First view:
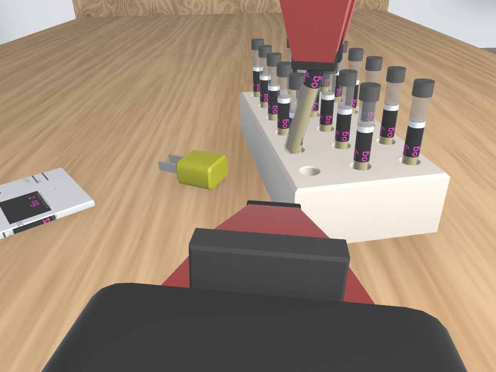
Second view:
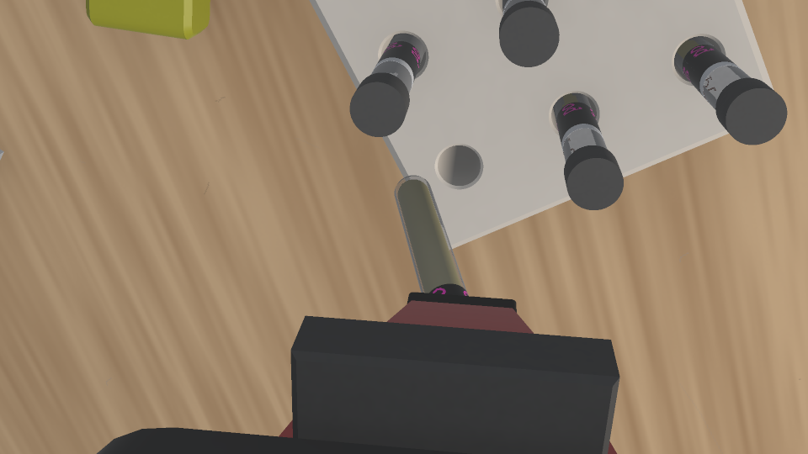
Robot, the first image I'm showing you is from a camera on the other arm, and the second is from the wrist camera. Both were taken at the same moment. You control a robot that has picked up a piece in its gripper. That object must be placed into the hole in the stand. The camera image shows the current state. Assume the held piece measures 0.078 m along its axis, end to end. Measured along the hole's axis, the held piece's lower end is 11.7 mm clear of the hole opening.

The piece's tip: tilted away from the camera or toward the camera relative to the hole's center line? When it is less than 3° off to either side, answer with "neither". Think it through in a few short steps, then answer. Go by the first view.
If it were straight, the piece would be seen about 66° from end-on
It's seen about 53° from end-on
Its tail end leans 66 - 53 = 13° toward the camera, so its tip points away from the camera
=> Away
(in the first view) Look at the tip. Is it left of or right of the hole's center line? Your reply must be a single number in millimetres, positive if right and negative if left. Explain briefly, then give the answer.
Tip at [291, 149], hole at [309, 170]
Gap along the axis ≈ 11.7 mm
Pushed straight in, it lands at [290, 170]
Its miss has a component of 18.9 px left
Scale that way ≈ 1.92 px/mm
Offset = 18.9 / 1.92 = 9.8 mm
=> -9.8
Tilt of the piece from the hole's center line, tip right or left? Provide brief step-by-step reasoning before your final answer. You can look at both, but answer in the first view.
Tip at [291, 149]
30 mm back along its center line: [306, 100]
If it were straight, that would be at [293, 92]
The difference has a component of 13.8 px right
At about 2.13 px/mm, that's 13.8 / 2.13 = 6.5 mm
Its tail end leans asin(6.5 / 30) = 13° that way, so its tip points left
=> Left
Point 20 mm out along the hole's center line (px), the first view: [311, 135]
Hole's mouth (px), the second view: [459, 166]
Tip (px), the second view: [411, 189]
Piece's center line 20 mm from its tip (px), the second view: [428, 242]
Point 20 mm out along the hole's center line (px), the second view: [455, 198]
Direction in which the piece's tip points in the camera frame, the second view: [-0.16, -0.57, 0.81]
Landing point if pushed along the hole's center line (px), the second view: [416, 171]
